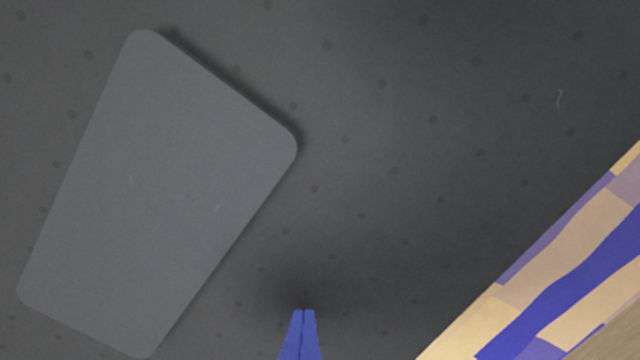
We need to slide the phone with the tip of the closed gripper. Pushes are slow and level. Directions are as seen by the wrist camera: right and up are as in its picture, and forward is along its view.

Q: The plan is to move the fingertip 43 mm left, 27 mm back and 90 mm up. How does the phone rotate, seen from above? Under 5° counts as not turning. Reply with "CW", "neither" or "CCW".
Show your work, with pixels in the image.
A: The push goes from (304, 317) to (185, 119).
In the image, it goes mostly up.
The center of mass is at (148, 225).
The push's line passes right of the center of mass.
Pushing up, right of the center of mass, turns it counterclockwise.
Answer: CCW
